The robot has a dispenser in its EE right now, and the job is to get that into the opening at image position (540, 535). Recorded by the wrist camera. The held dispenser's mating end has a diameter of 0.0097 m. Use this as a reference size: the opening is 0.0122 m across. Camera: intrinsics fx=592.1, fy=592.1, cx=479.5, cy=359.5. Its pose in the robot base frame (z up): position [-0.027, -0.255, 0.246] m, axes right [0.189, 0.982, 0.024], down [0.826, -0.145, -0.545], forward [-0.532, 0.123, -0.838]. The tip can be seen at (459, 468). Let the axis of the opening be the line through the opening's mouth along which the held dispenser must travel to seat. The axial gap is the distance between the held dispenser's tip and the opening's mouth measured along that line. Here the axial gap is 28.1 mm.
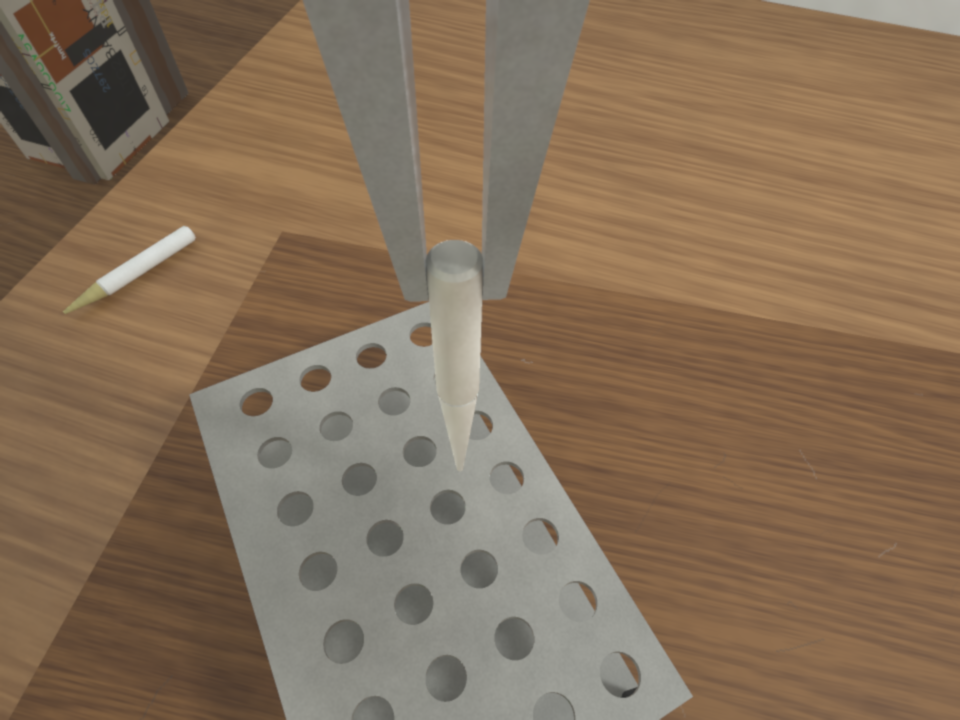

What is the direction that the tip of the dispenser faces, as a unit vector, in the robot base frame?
[0.01, 0.01, -1.00]
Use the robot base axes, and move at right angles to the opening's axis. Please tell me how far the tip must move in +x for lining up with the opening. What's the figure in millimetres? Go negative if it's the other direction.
+16.8
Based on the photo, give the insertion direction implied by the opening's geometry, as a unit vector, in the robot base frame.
[0.00, 0.00, -1.00]
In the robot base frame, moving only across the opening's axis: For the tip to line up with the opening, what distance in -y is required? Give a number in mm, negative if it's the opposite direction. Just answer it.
-24.2
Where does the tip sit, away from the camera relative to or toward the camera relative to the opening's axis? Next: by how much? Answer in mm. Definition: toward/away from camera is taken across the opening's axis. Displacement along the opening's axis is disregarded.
7.0 mm away
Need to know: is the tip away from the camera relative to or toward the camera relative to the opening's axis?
Away
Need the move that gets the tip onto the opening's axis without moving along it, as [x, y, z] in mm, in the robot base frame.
[16.8, 24.2, 0.0]
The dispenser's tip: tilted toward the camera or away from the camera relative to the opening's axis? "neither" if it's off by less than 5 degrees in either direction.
neither
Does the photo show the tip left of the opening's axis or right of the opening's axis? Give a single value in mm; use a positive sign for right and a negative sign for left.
-28.6
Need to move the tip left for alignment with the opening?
No
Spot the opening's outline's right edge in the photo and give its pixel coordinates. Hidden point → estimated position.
(558, 539)
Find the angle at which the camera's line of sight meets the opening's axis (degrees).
18
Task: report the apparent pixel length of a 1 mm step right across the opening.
3.0
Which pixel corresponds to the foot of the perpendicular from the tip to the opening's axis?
(551, 507)
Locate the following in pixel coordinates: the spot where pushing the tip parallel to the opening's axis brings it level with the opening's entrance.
(460, 500)
